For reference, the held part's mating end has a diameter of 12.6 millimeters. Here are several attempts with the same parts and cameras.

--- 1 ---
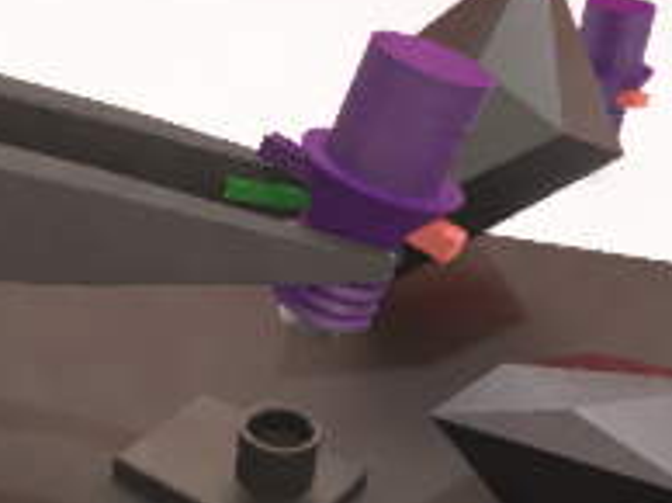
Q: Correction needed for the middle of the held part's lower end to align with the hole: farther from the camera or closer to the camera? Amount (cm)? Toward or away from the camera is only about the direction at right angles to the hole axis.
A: 0.01 cm farther
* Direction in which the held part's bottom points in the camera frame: [-0.29, 0.82, 0.50]
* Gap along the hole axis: 2.61 cm

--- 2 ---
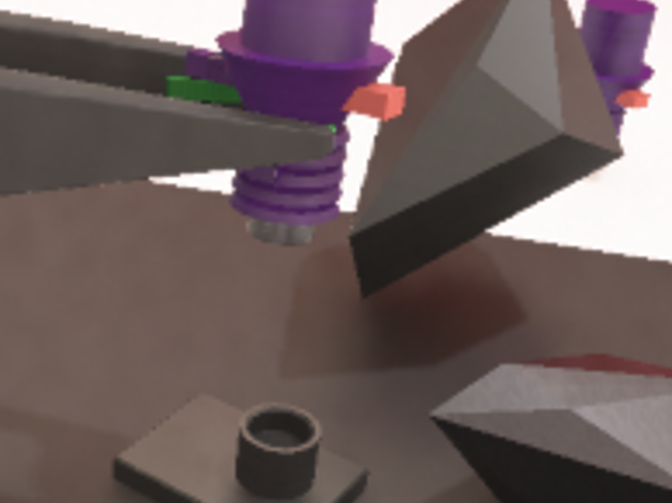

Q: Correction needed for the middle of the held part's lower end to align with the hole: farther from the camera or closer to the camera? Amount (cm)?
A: 0.09 cm farther
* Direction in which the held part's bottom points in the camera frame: [-0.06, 0.90, 0.43]
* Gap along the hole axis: 4.60 cm

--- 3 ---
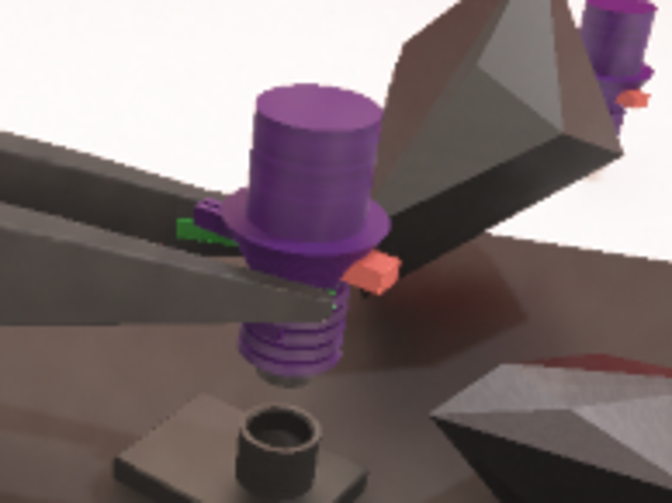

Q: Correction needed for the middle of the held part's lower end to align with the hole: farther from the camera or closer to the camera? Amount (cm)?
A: 0.01 cm farther
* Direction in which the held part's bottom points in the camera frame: [-0.03, 0.85, 0.52]
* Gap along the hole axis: 1.43 cm

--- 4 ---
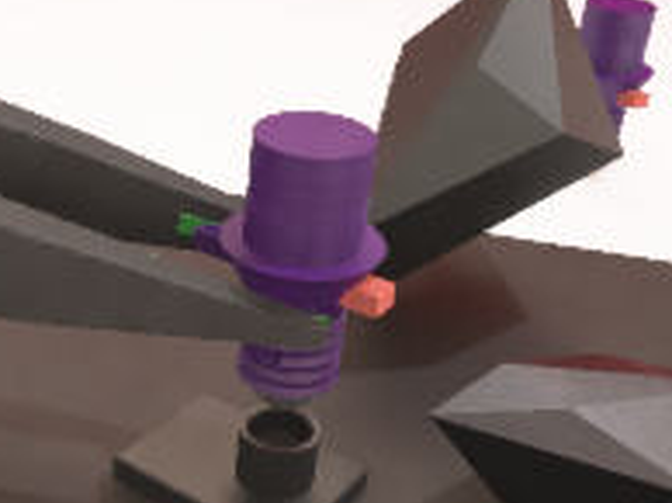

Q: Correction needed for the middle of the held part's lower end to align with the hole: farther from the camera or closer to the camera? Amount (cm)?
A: 0.00 cm
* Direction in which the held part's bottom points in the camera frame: [-0.02, 0.85, 0.52]
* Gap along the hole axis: 0.90 cm
